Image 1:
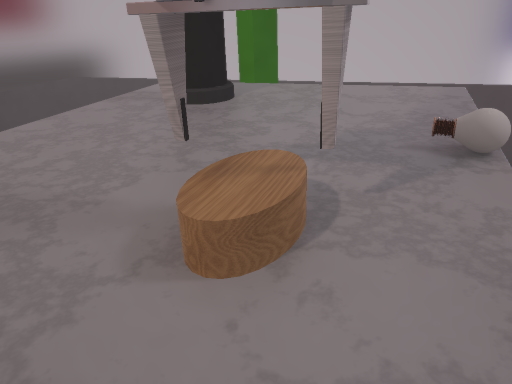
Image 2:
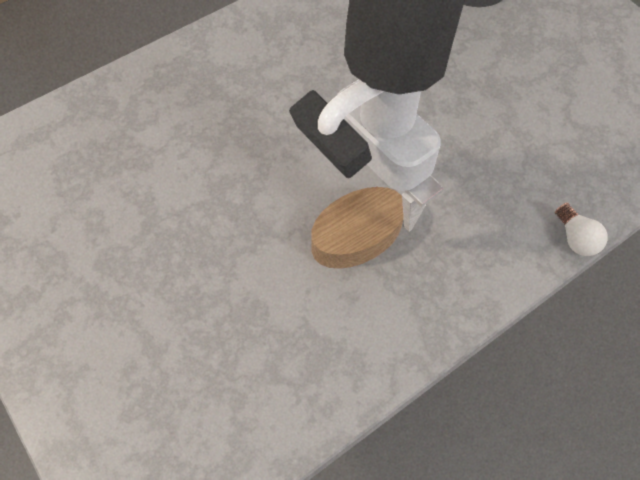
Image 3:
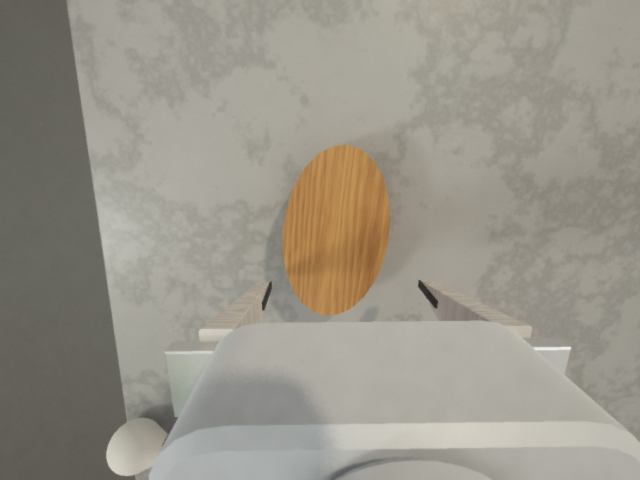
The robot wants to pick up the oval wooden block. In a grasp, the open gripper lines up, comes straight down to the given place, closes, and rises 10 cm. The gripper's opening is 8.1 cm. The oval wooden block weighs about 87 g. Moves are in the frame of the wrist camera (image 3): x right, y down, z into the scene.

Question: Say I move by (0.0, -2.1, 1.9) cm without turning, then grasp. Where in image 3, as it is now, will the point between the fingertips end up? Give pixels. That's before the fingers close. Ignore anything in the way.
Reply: (341, 245)

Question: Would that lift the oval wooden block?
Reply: Yes.

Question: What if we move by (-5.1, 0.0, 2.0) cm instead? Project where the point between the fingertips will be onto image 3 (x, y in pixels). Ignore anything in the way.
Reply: (260, 279)

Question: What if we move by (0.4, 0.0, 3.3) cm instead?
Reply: (346, 277)

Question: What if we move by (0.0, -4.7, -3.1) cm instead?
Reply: (350, 188)
